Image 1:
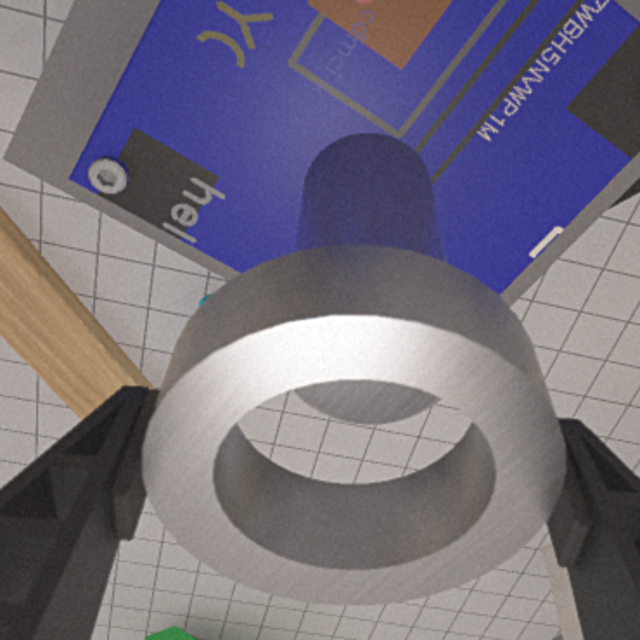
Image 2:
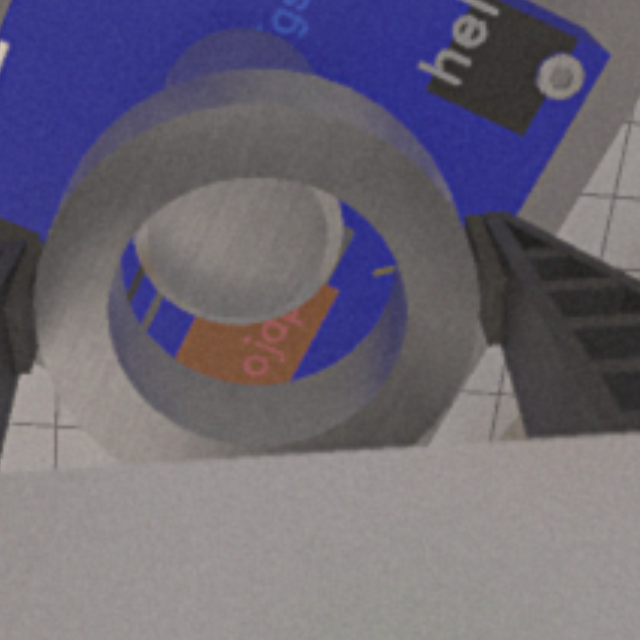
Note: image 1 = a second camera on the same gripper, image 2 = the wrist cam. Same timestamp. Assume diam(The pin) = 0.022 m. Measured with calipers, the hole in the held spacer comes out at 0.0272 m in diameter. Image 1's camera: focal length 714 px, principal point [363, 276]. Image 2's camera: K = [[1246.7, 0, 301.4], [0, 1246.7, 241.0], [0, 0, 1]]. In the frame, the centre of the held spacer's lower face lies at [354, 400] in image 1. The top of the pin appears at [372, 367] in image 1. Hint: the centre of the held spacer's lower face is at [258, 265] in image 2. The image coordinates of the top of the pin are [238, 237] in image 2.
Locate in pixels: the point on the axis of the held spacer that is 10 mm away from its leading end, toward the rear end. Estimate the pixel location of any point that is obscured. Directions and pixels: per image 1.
[354, 471]

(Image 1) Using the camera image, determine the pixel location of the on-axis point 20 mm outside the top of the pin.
[375, 506]

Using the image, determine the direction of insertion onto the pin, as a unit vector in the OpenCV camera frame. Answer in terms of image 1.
[-0.01, -0.55, 0.84]

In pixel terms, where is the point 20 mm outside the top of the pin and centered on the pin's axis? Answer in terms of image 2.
[235, 326]

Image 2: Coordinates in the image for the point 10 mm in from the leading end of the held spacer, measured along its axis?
[258, 310]

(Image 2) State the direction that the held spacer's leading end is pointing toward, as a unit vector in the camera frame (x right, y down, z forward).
[-0.03, -0.39, 0.92]

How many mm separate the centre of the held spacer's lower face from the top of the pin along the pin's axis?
6.3 mm

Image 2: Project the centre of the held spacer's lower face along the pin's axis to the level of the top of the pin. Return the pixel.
[258, 240]

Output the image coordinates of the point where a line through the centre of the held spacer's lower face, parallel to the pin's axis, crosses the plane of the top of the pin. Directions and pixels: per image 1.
[354, 363]
